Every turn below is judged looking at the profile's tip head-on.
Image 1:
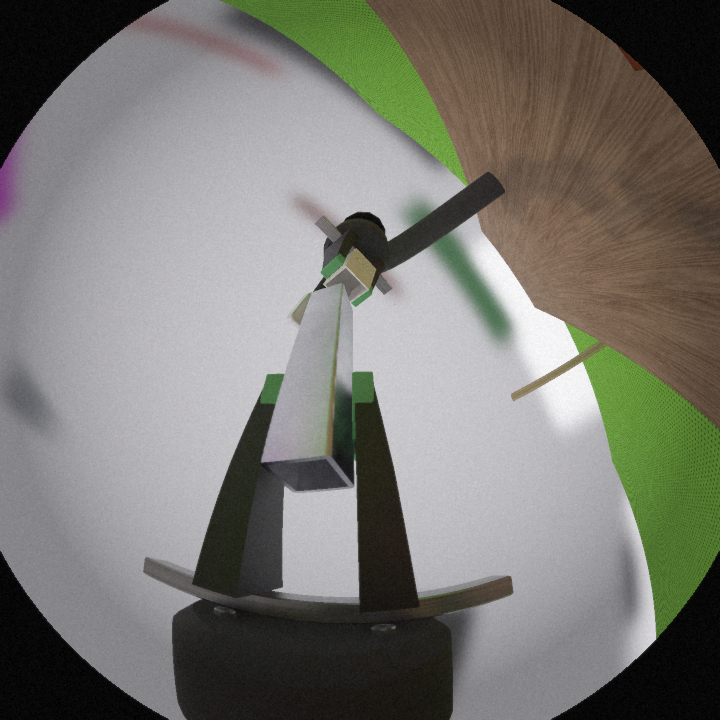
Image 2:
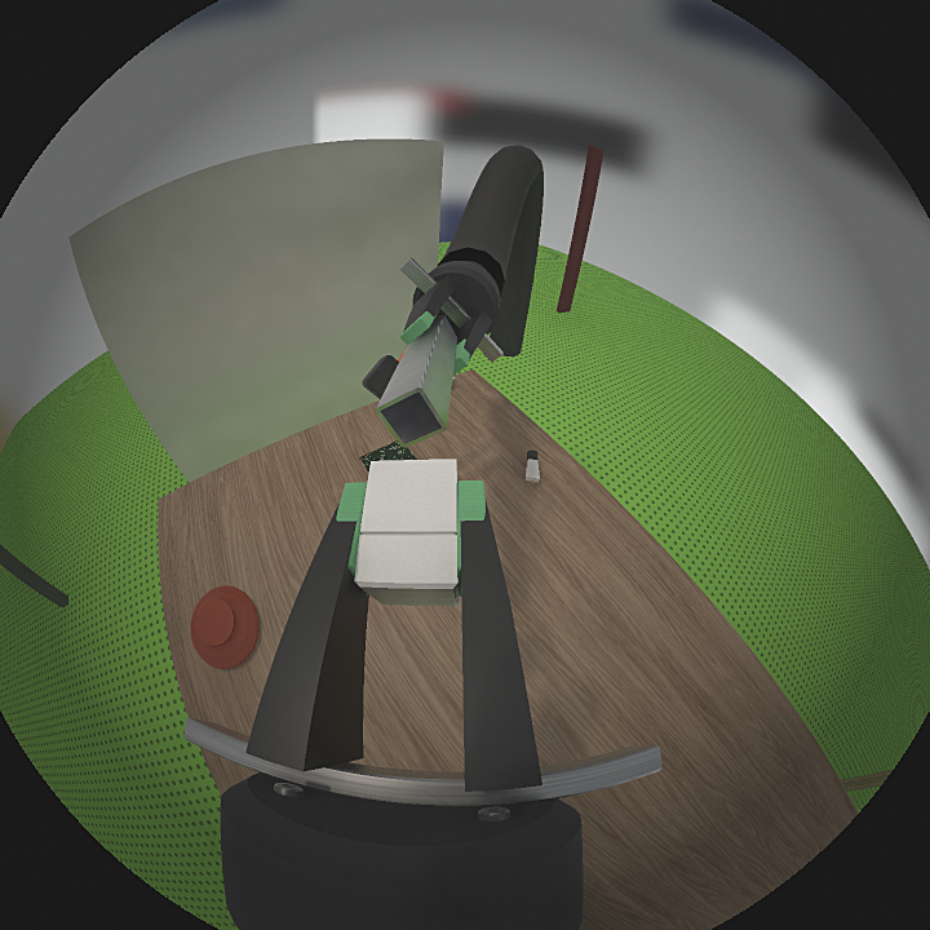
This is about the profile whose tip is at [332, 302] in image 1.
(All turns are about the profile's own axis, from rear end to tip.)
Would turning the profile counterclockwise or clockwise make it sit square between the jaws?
counterclockwise

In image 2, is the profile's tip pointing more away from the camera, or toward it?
toward

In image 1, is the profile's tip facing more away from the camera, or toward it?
away
